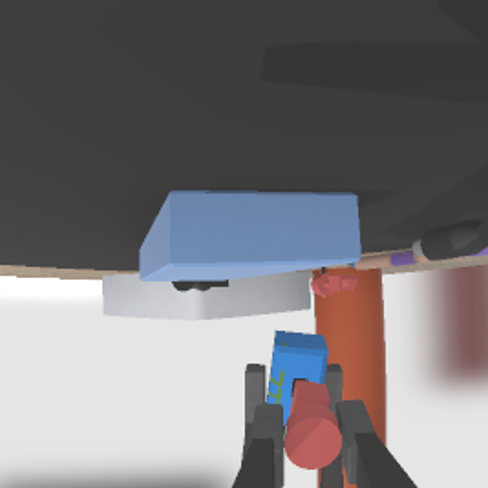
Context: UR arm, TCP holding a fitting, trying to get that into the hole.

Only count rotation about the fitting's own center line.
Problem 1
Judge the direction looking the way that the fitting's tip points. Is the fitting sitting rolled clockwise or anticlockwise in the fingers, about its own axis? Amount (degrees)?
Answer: Clockwise, 12 degrees
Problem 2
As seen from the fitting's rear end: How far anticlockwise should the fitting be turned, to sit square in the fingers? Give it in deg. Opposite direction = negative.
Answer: +12
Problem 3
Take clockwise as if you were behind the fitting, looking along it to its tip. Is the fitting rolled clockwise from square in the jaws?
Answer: Yes
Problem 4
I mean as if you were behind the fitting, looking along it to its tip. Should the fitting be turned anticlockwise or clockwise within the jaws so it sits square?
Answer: Anticlockwise
